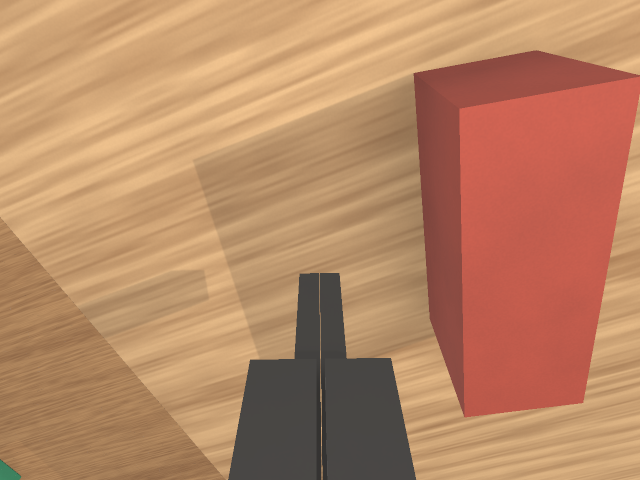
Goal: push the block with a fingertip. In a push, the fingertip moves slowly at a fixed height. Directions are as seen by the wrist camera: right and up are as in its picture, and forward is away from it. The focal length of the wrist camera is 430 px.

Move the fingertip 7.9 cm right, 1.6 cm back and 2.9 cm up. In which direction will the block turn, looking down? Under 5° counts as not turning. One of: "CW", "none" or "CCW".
CW

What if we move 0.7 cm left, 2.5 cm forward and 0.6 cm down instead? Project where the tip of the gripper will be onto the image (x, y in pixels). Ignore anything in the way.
(303, 298)

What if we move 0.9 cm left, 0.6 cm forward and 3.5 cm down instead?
(297, 379)

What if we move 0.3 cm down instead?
(319, 299)

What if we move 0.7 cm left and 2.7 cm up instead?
(300, 219)

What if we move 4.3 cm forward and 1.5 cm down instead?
(319, 311)

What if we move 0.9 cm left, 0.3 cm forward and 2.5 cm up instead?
(297, 225)
